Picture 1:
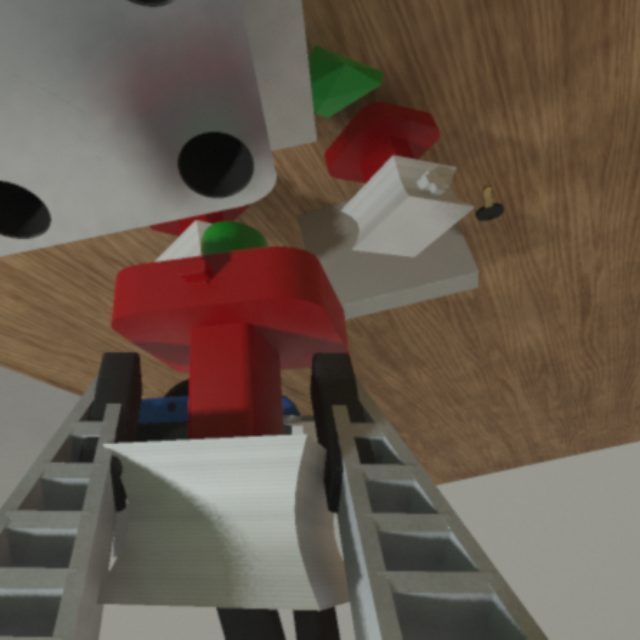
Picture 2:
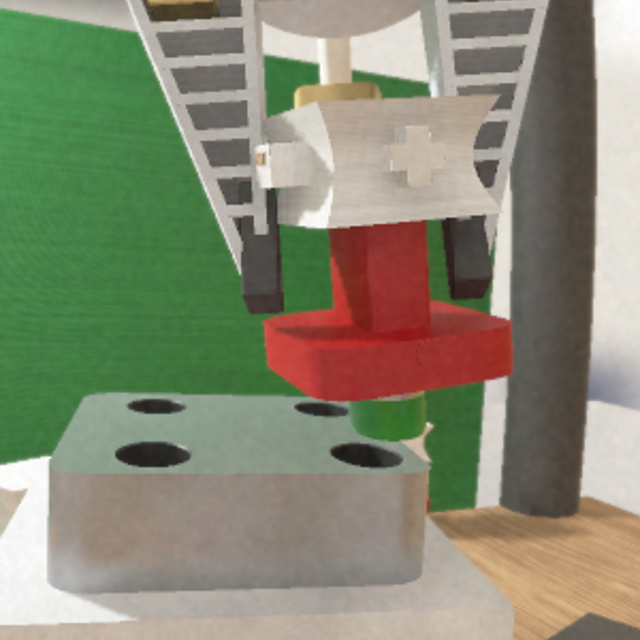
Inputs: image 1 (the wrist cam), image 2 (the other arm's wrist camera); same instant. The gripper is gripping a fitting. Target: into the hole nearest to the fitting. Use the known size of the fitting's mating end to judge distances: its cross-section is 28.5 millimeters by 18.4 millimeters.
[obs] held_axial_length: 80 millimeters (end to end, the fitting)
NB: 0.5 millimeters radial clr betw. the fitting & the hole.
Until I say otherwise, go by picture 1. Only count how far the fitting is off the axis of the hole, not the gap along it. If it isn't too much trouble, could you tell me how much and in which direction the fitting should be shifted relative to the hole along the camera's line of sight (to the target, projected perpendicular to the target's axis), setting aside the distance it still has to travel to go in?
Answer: 20.1 mm toward the camera
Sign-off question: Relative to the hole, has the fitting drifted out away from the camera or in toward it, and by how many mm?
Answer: Out away from the camera, 20.1 mm
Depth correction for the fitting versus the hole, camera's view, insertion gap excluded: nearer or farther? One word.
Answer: nearer
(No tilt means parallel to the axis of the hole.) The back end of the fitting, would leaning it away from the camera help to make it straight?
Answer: No
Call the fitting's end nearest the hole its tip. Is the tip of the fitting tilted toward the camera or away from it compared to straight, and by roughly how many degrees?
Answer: Toward the camera, 4°
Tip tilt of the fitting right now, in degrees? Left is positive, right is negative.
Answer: -8°
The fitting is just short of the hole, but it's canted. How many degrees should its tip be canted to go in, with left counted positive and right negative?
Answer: +8°
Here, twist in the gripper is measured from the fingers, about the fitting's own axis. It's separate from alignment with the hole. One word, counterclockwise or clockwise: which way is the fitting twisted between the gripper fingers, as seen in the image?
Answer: counterclockwise
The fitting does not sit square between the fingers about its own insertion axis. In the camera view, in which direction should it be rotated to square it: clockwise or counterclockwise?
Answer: Clockwise
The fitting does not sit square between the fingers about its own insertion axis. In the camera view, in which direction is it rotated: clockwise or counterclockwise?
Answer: Counterclockwise
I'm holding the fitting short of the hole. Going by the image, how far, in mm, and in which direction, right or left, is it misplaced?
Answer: 2.2 mm, right
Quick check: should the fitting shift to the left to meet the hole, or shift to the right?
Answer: It should shift to the left.
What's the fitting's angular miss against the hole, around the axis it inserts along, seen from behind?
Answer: 8 degrees counterclockwise
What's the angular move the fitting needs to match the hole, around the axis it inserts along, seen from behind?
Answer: 8 degrees clockwise
